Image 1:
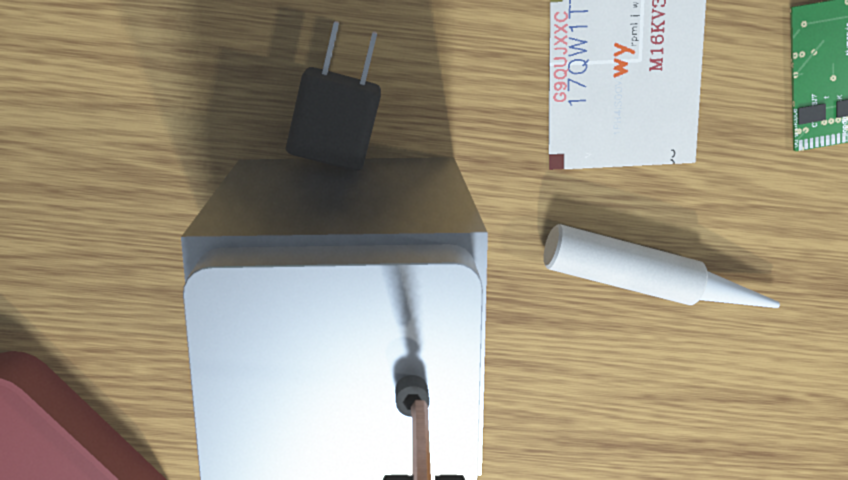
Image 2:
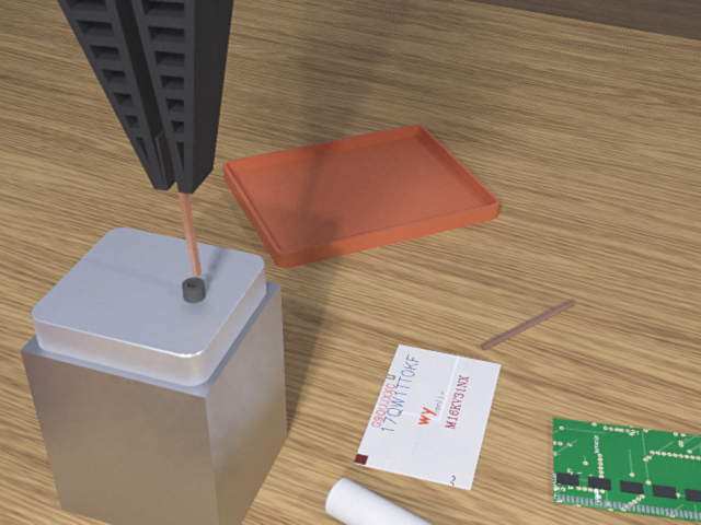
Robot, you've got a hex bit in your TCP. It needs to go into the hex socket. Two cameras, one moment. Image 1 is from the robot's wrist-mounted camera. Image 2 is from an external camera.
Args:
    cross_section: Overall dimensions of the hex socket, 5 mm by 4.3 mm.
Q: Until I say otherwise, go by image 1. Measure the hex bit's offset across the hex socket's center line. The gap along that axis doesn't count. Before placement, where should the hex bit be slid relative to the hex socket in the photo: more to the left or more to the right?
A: It should be slid more to the left.
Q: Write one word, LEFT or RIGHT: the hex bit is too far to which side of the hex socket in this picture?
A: RIGHT
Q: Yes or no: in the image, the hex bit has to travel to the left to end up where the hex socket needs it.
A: Yes
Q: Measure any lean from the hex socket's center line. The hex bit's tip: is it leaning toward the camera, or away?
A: toward
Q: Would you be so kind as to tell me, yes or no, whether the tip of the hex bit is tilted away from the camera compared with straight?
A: No
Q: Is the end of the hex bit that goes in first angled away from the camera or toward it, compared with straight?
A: toward
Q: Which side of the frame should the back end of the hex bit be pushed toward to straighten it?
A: Right
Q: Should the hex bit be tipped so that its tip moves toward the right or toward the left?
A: Its tip should move toward the left.
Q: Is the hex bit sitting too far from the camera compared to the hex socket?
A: No
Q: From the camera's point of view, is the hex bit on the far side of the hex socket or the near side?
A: The near side
